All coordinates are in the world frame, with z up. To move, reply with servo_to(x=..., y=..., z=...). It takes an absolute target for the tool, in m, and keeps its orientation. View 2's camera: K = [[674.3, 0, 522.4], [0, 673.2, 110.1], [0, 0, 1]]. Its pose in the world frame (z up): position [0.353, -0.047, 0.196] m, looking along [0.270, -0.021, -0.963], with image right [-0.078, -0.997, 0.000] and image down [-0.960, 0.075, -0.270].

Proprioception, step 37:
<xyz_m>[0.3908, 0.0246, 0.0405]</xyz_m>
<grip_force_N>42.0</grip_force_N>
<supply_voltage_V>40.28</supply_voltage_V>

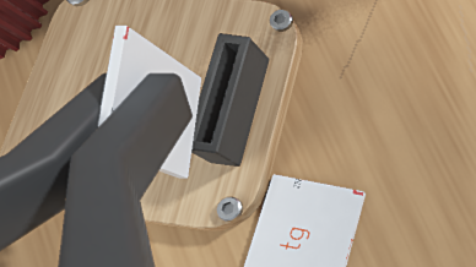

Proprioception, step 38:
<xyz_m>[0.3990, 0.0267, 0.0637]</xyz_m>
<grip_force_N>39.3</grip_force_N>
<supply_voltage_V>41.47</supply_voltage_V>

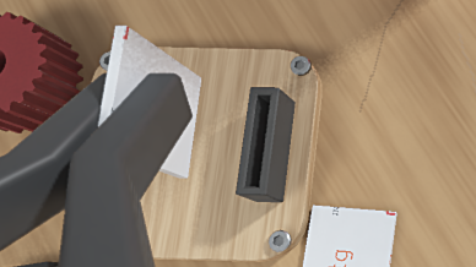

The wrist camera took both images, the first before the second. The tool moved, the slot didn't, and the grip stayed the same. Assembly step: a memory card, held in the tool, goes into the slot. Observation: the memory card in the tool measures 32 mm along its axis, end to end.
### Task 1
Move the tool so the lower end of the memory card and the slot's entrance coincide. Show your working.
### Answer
Now at [0.3990, 0.0267, 0.0637]
Move by [0.0025, -0.0059, -0.0253]
x: 0.3990 + 0.0025 = 0.4015
y: 0.0267 - 0.0059 = 0.0208
z: 0.0637 - 0.0253 = 0.0384
Answer: servo_to(x=0.4015, y=0.0208, z=0.0384)
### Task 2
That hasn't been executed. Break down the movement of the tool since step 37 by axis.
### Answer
[0.0082, 0.0021, 0.0232]
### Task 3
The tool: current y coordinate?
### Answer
0.0267
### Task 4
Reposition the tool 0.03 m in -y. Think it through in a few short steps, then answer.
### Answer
Now at [0.3990, 0.0267, 0.0637]
Move by [0.0000, -0.0300, 0.0000]
x: 0.3990 + 0.0000 = 0.3990
y: 0.0267 - 0.0300 = -0.0033
z: 0.0637 + 0.0000 = 0.0637
Answer: servo_to(x=0.3990, y=-0.0033, z=0.0637)
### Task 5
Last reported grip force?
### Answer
39.3 N
